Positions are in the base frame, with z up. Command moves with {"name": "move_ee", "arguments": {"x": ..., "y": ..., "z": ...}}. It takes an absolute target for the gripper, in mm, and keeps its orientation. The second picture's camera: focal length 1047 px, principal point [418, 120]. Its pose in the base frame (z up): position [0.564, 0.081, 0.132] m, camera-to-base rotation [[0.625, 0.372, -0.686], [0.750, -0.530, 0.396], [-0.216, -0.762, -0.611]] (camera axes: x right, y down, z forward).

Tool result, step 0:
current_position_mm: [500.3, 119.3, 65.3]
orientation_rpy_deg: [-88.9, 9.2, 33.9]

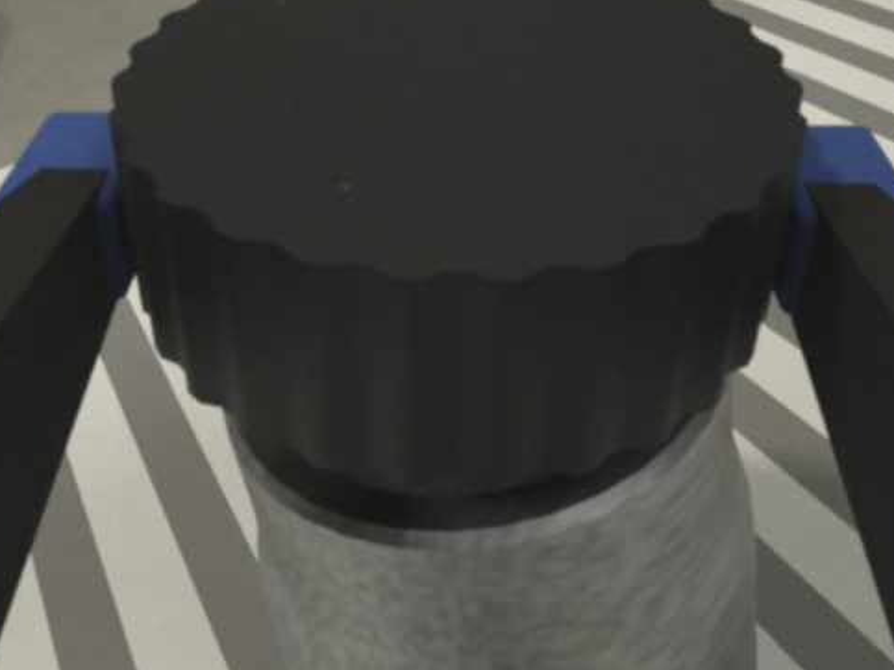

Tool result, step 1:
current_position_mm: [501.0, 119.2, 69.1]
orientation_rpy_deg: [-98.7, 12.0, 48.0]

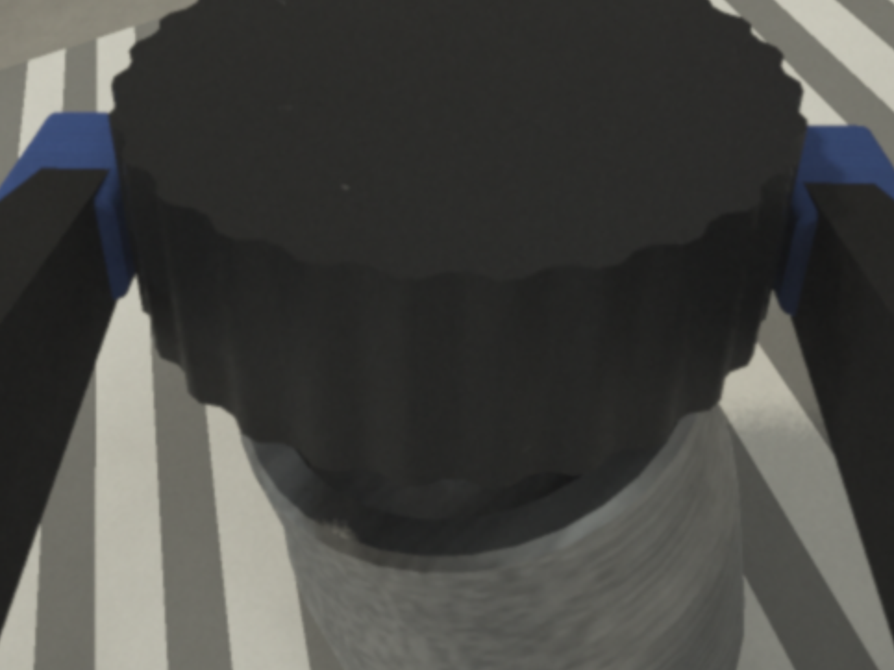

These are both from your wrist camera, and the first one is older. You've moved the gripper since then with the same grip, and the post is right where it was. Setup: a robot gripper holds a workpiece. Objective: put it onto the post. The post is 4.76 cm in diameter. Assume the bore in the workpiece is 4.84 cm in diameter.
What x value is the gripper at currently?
501.0
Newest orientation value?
[-98.7, 12.0, 48.0]
